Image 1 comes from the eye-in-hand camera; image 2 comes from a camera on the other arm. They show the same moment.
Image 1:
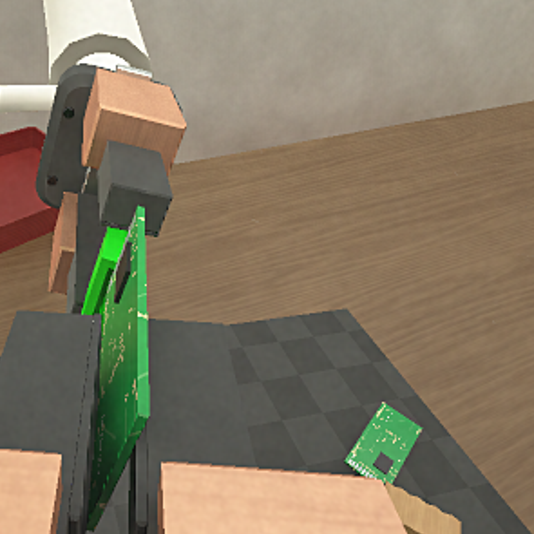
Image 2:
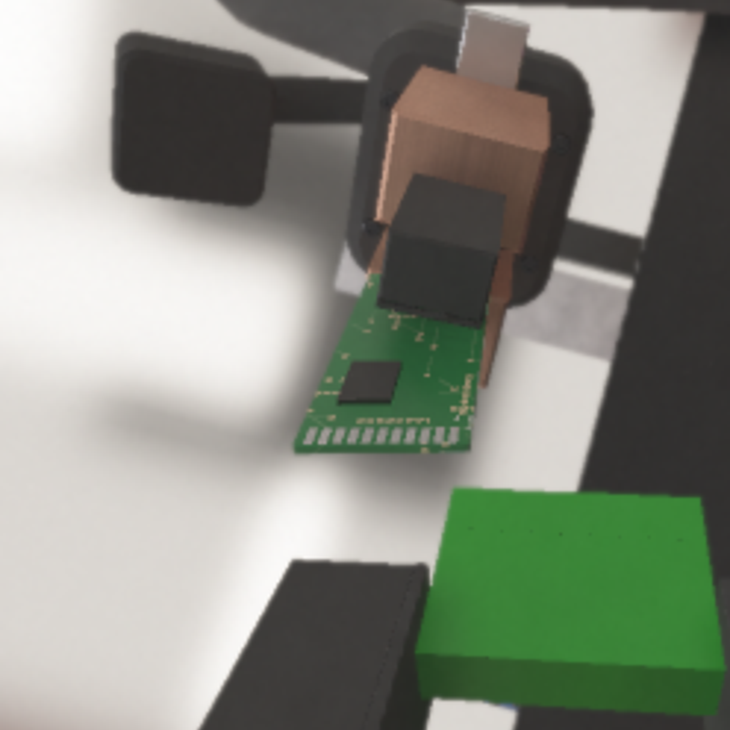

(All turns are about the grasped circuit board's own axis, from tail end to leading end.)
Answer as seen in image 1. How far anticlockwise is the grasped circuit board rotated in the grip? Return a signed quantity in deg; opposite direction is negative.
-15
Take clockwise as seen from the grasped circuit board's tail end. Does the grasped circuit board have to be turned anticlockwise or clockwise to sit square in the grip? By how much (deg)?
anticlockwise, 15 degrees
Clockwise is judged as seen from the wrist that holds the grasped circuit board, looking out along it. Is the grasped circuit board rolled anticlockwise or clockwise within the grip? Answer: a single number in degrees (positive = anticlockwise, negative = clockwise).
-15
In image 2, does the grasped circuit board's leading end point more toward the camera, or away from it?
toward
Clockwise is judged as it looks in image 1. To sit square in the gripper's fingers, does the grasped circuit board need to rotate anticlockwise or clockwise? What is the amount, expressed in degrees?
anticlockwise, 15 degrees
